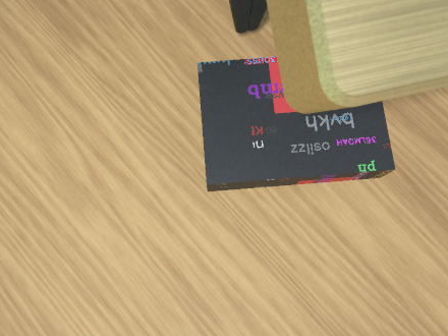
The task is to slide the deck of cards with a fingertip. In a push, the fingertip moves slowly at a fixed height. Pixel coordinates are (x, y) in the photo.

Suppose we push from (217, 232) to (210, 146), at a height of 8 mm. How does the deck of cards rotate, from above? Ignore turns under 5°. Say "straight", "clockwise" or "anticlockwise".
clockwise

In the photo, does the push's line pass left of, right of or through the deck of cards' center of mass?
Left of it

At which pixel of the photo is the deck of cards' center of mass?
(289, 120)
